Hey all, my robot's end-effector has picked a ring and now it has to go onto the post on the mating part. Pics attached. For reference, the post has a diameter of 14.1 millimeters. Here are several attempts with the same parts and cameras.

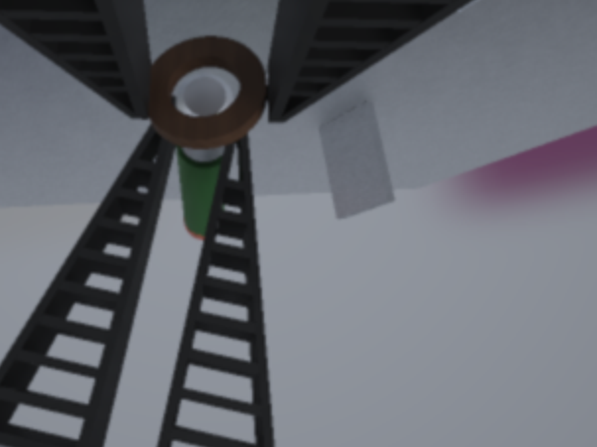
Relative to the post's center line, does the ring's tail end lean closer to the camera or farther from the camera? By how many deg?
farther, 12°
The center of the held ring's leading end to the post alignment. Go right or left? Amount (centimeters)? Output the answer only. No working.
0.0 cm
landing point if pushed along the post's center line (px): (206, 120)

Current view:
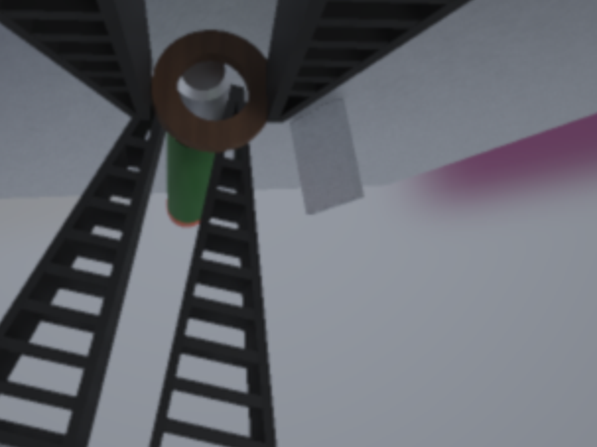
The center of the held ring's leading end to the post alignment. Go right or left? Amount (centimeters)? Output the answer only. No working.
left, 0.3 cm
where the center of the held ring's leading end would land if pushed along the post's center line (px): (211, 100)

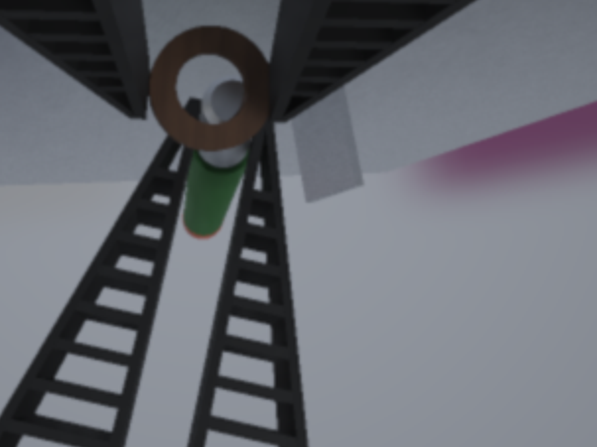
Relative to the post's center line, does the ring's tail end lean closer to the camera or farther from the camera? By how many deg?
closer, 13°
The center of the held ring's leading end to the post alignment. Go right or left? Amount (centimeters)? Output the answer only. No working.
right, 0.6 cm
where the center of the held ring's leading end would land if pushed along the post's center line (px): (208, 95)

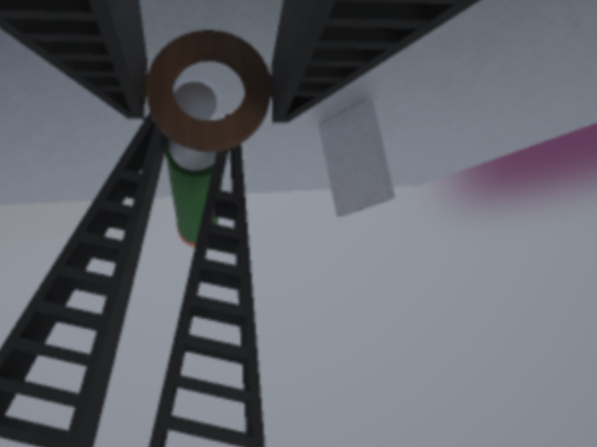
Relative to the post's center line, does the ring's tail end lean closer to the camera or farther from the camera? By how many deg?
0°
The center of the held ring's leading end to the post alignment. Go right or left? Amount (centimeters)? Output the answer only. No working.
left, 0.3 cm
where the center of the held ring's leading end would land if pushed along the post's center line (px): (208, 102)

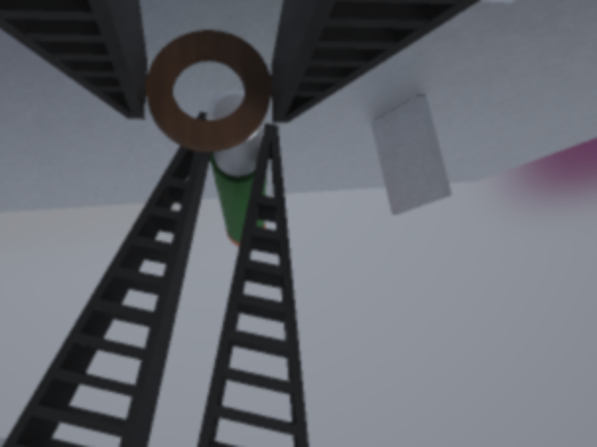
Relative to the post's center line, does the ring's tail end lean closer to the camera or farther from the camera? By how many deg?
closer, 1°
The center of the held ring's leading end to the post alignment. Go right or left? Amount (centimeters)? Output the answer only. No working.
right, 0.5 cm
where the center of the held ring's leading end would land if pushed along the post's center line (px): (213, 120)

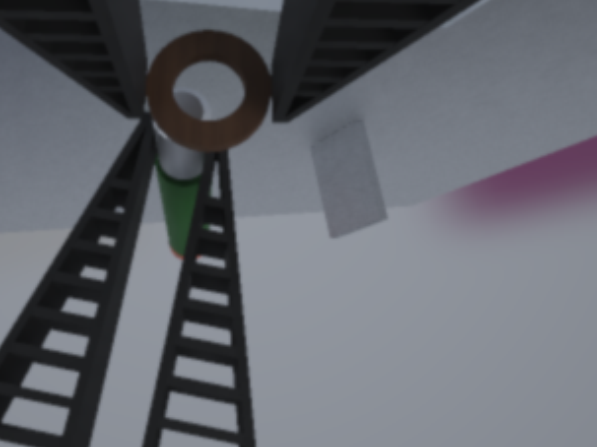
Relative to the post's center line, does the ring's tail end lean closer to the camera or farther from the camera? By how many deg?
closer, 2°
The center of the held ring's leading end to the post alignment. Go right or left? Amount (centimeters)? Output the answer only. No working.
left, 0.6 cm
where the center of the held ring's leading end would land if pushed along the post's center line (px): (208, 114)

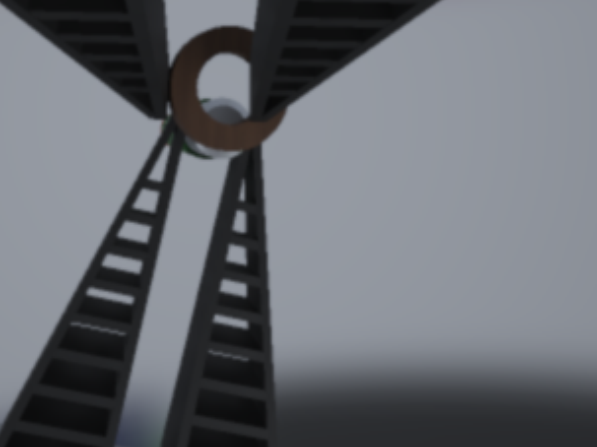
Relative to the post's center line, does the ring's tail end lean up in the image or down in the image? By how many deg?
down, 1°
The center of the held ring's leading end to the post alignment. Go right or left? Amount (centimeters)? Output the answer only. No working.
0.0 cm
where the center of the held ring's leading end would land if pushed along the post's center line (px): (222, 90)

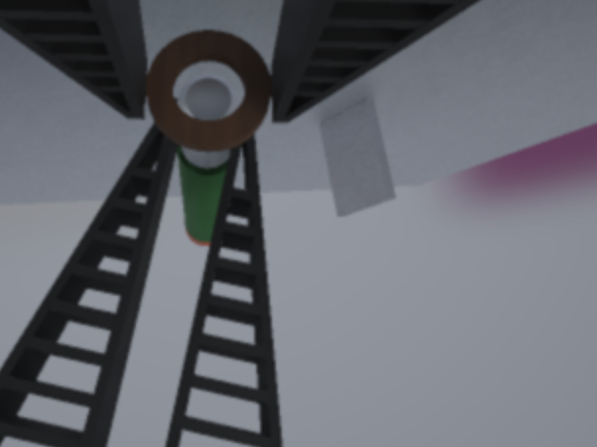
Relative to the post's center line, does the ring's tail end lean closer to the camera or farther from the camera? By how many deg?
0°
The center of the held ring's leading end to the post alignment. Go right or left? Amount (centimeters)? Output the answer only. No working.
0.0 cm
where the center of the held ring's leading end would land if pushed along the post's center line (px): (208, 99)
